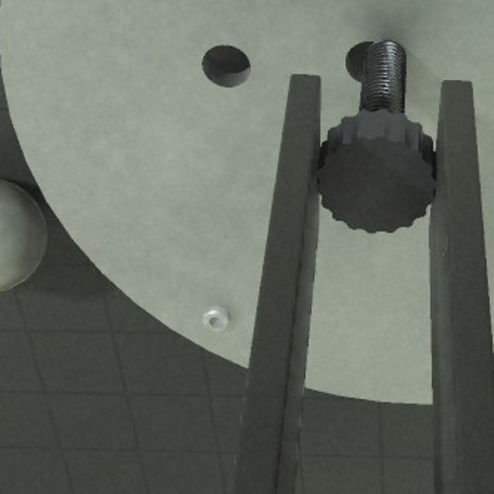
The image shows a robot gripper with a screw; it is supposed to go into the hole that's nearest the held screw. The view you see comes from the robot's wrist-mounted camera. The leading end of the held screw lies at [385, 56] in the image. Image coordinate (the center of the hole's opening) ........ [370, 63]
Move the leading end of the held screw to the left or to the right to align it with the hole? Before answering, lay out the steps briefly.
Leading end at [385, 56], hole at [370, 63]
Gap along the axis ≈ 0.2 mm
Pushed straight in, it lands at [385, 56]
Its miss has a component of 15.0 px to the right
Scale that way ≈ 7.16 px/mm
Offset = 15.0 / 7.16 = 2.1 mm
Final answer: Left
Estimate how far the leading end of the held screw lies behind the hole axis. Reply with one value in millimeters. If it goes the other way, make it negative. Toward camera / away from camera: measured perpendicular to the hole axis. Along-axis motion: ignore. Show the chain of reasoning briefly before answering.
Leading end at [385, 56], hole at [370, 63]
Gap along the axis ≈ 0.2 mm
Pushed straight in, it lands at [385, 56]
Its miss has a component of 8.2 px toward the viewer
Scale that way ≈ 6.22 px/mm
Offset = 8.2 / 6.22 = 1.3 mm
Final answer: -1.3
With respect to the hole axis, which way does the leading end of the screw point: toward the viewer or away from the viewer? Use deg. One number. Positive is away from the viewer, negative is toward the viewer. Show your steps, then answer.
If it were straight, the screw would be seen about 30° from end-on
It's seen about 30° from end-on
Its back end leans 30 - 30 = 0°
Final answer: 0
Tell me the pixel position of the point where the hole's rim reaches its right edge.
[394, 65]
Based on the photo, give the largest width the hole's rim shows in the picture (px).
50 px
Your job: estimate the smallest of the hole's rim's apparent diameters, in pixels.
43 px
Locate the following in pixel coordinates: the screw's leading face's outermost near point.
[387, 38]
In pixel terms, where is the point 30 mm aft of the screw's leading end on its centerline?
[376, 183]
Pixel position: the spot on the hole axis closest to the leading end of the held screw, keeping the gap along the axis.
[370, 63]
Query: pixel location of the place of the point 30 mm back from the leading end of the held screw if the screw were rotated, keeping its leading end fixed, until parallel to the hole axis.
[375, 184]
